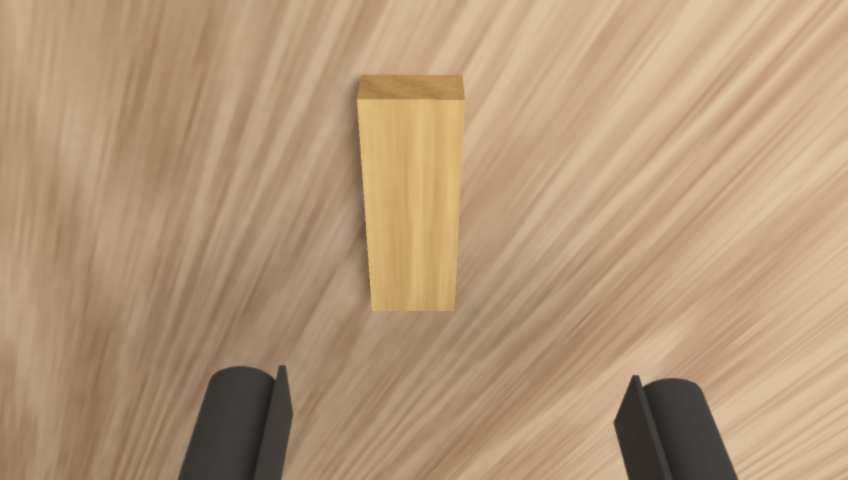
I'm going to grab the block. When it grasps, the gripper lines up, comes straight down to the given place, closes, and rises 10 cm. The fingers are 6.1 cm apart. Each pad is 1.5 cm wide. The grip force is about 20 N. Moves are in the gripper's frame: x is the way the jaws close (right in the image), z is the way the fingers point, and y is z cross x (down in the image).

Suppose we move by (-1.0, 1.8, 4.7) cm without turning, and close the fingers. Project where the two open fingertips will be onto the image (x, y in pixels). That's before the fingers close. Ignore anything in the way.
(288, 281) and (524, 288)

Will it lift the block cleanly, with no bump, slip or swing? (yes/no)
yes

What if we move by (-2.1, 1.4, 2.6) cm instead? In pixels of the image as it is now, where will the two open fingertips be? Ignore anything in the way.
(221, 333) and (489, 341)

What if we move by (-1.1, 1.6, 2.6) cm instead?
(266, 336) and (530, 344)

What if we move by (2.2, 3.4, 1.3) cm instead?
(406, 433) and (664, 440)
